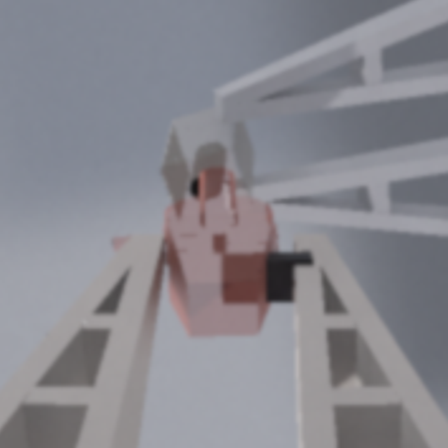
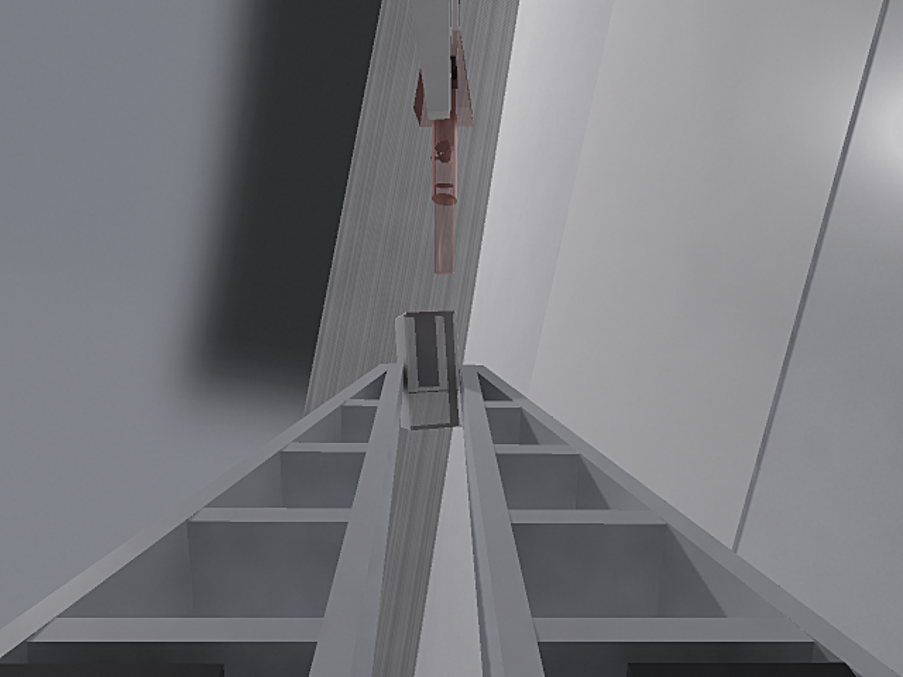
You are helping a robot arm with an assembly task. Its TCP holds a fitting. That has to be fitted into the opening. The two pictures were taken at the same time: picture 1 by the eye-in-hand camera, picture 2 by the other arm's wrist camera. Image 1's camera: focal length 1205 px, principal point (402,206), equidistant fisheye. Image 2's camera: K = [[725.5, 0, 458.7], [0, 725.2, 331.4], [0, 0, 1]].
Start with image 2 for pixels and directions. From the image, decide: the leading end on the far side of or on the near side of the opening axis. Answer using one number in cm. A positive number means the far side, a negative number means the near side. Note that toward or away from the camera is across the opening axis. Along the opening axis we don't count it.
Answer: -0.3
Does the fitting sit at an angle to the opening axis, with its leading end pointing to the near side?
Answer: no
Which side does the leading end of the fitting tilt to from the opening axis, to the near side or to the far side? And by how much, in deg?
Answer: 3.9 degrees to the far side
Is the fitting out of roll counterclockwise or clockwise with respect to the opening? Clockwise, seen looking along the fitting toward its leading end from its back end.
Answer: clockwise
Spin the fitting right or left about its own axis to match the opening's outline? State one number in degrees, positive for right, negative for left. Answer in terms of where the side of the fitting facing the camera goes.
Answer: +17.4
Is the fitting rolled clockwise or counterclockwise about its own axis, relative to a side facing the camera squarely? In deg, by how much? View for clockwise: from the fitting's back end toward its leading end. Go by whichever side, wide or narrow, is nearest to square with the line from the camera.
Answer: 3.7 degrees clockwise
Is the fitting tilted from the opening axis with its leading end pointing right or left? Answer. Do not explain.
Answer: left
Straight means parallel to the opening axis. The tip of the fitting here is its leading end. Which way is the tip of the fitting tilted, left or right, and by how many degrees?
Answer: Left, 3.5 degrees
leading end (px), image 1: (216,178)
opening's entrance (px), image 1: (205,187)
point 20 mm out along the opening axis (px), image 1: (198,239)
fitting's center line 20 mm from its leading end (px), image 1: (218,222)
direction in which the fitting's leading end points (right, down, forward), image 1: [-0.16, -0.33, 0.93]
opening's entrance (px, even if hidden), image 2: (424,314)
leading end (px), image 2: (444,273)
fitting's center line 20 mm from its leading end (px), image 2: (444,178)
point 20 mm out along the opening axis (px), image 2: (419,222)
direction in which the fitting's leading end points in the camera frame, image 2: [0.00, 1.00, 0.01]
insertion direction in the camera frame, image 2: [0.06, 1.00, -0.06]
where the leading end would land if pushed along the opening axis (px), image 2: (446,311)
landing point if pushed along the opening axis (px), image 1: (219,159)
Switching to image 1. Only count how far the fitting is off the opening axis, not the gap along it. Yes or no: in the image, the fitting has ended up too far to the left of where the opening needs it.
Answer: No
